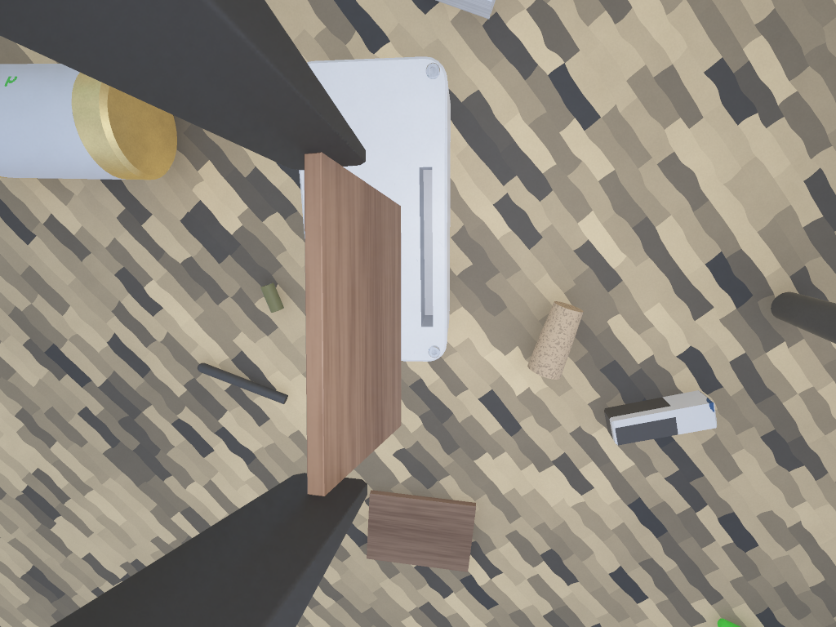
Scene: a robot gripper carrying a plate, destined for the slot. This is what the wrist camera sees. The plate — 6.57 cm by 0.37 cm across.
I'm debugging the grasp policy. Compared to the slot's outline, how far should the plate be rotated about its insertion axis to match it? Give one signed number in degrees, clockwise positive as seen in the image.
1.6°

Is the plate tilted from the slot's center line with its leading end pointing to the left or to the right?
right

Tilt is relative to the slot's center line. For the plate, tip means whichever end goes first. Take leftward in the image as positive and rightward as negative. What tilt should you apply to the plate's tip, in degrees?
9.9°

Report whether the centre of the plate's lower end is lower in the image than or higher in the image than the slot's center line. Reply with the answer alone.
lower

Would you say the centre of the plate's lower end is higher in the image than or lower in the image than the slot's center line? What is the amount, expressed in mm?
lower, 12.5 mm

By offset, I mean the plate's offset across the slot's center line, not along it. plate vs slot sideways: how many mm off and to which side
4.6 mm, left

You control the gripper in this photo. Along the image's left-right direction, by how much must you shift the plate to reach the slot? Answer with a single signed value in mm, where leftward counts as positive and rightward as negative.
-4.6 mm

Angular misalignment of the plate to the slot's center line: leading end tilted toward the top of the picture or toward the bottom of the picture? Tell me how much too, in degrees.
down, 12.7 degrees

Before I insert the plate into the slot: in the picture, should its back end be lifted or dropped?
Dropped
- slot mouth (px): x=426, y=250
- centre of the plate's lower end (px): x=395, y=316
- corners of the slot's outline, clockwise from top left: x=419, y=167, x=432, y=166, x=433, y=327, x=421, y=326
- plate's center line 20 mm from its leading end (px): x=371, y=319
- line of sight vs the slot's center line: 8.3 degrees

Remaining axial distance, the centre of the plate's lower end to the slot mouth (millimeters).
Hard to tell when looking along the axis: probably 45 to 65 mm. A side view would settle it.
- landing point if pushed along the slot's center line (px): x=415, y=279
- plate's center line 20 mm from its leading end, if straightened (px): x=384, y=337
